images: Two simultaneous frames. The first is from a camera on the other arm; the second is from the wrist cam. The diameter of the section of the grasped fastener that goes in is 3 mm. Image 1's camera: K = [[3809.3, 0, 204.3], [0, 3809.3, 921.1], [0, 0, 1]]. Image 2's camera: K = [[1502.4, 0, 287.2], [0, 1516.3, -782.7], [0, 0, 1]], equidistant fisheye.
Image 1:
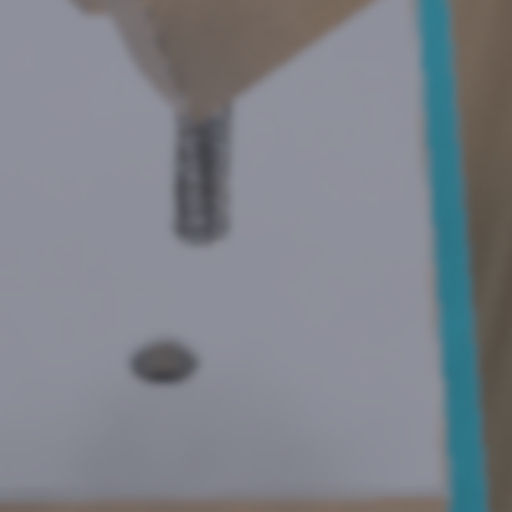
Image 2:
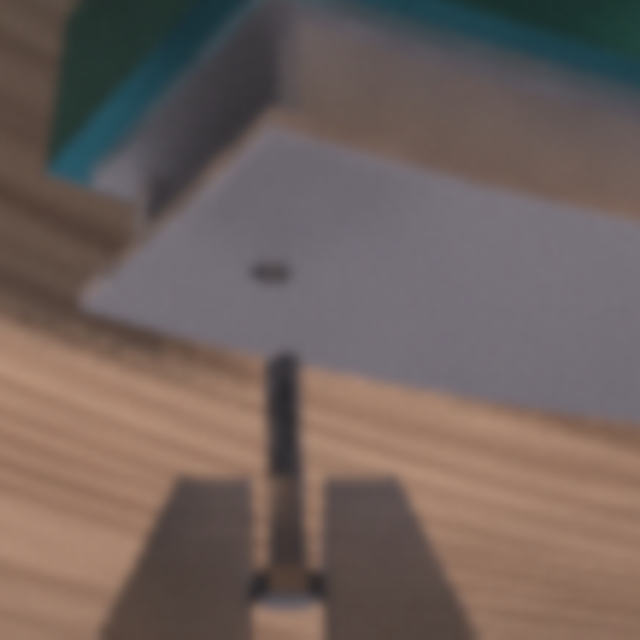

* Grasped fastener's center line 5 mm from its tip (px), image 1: (202, 148)
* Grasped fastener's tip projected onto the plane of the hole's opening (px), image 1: (202, 332)
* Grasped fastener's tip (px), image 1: (200, 231)
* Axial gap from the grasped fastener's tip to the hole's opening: 6.6 mm
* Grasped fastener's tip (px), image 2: (282, 358)
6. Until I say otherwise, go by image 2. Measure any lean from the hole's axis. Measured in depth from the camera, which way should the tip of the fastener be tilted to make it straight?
Away from the camera
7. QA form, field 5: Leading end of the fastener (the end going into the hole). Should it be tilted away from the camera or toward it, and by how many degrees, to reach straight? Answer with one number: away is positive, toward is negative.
3°
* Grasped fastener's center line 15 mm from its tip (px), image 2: (286, 526)
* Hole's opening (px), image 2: (271, 275)
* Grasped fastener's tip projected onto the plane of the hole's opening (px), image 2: (282, 291)
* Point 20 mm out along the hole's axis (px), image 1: (155, 33)
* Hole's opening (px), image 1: (163, 359)
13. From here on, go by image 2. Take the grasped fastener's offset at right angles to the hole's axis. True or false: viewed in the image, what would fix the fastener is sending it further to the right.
False
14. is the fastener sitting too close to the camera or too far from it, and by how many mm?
too far from the camera, 2.8 mm
